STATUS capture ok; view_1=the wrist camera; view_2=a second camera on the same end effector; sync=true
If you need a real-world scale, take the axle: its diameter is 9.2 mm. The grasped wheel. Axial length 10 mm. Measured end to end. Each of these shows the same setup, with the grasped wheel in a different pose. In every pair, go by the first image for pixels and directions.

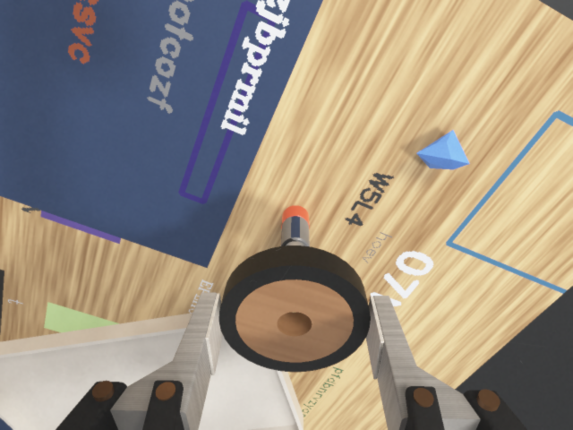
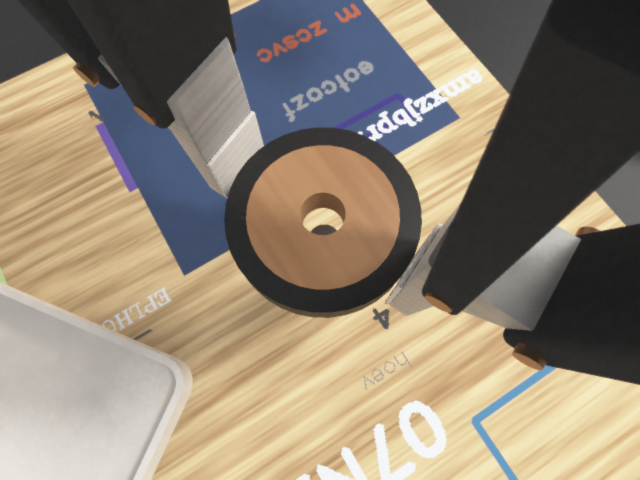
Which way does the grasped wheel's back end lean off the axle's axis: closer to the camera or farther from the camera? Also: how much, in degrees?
0°
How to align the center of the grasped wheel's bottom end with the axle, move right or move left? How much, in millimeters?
Right, 0.1 mm
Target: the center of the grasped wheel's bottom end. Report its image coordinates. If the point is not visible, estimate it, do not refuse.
(294, 300)

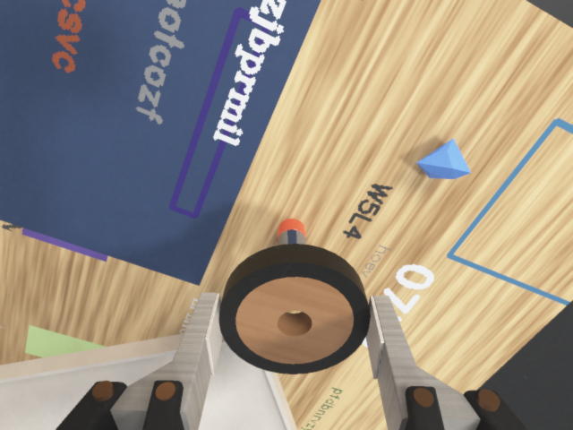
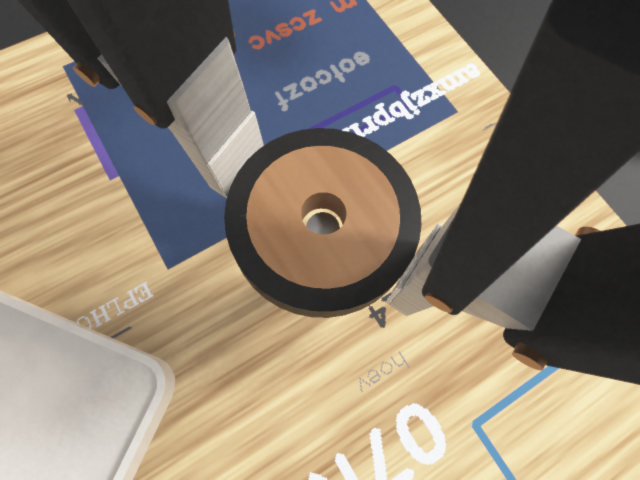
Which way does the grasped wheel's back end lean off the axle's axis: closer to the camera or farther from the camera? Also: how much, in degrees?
0°
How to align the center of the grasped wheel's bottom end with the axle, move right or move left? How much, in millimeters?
Left, 0.1 mm
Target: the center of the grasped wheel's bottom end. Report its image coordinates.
(293, 301)
